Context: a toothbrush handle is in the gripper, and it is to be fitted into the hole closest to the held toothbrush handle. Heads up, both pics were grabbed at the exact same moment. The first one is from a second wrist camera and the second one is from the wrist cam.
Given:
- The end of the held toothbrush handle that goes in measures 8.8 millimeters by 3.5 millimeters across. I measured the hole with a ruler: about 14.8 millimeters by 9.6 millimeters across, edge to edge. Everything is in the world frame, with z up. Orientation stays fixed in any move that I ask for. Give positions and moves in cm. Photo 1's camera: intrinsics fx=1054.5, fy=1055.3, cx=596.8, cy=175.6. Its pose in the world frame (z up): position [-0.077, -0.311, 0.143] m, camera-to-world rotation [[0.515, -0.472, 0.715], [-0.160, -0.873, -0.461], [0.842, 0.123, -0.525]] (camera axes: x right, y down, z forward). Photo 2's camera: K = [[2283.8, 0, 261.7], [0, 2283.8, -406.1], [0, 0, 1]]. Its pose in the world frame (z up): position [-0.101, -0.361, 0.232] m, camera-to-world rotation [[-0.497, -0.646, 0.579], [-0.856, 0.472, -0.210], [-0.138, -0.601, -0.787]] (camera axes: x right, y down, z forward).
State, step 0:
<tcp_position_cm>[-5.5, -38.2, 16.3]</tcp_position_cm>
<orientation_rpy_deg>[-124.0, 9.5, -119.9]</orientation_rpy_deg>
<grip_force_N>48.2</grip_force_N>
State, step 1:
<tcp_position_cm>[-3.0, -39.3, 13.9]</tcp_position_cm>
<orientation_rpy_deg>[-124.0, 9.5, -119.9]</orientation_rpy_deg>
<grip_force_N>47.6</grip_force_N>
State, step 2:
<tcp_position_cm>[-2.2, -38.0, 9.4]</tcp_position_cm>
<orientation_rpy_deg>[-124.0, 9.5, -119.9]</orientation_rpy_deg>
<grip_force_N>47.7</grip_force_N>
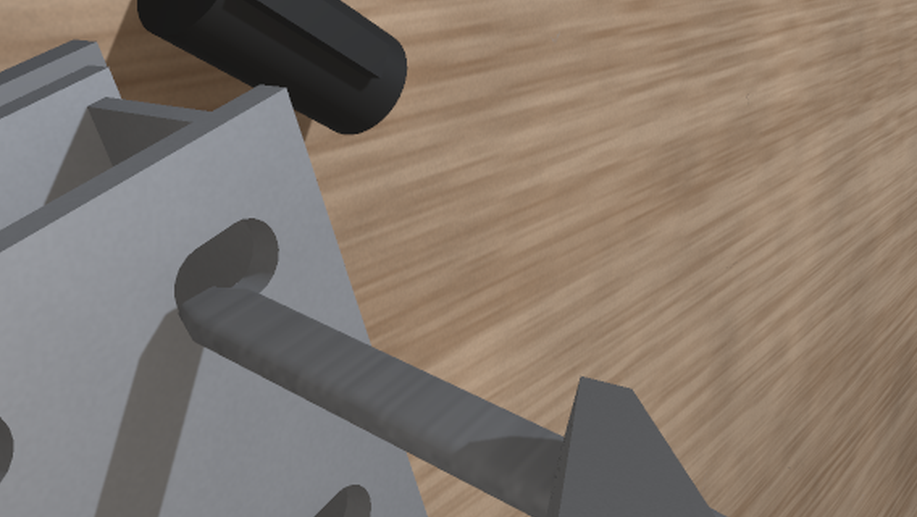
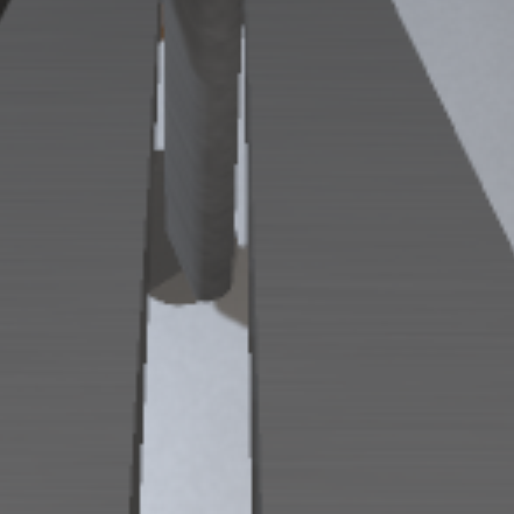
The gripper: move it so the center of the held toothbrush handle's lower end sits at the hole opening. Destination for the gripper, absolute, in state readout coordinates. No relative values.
[-1.6, -38.0, 9.2]
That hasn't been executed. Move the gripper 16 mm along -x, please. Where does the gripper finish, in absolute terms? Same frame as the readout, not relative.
[-3.8, -38.0, 9.4]
